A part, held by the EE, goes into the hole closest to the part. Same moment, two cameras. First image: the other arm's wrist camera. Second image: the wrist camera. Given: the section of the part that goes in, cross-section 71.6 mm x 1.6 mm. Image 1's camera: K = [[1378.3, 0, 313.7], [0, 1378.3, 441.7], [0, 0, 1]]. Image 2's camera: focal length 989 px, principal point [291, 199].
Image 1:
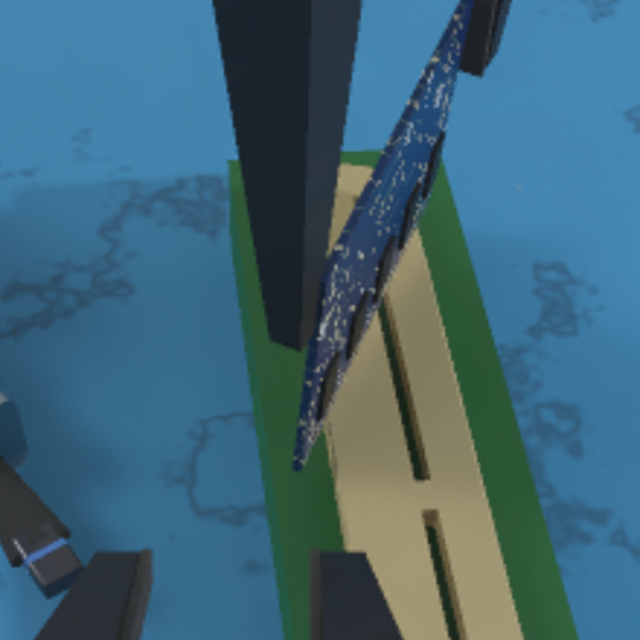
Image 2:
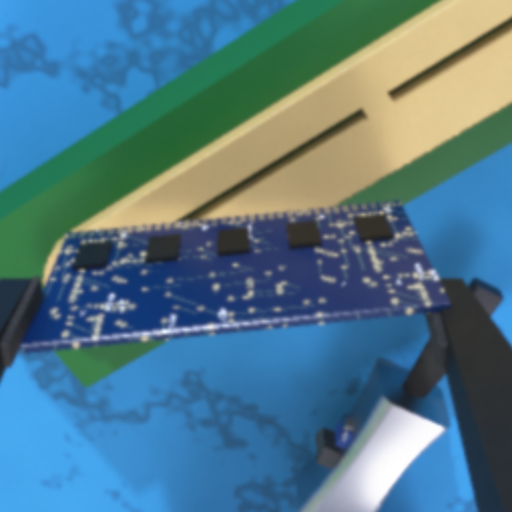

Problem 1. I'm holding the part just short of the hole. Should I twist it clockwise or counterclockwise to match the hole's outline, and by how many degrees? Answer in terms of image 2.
Counterclockwise, 28 degrees.
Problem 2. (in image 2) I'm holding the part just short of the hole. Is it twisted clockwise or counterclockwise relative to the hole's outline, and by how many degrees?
Clockwise, 28 degrees.
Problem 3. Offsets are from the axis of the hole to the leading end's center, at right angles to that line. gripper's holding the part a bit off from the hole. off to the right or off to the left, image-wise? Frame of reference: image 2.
to the right
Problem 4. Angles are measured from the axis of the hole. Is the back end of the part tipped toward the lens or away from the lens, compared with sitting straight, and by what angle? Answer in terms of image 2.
Toward the lens, 6°
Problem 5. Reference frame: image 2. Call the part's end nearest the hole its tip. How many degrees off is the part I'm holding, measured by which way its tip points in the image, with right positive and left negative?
-2°
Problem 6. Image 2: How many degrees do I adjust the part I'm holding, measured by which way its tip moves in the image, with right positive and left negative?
2°
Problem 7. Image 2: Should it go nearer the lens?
Yes
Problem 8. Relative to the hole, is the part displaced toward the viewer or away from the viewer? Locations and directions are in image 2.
Away from the viewer
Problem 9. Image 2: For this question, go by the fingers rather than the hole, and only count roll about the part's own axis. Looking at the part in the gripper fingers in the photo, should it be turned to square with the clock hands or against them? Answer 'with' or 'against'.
with
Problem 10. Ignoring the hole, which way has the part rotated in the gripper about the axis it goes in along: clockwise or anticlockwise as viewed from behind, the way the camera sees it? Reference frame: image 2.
anticlockwise
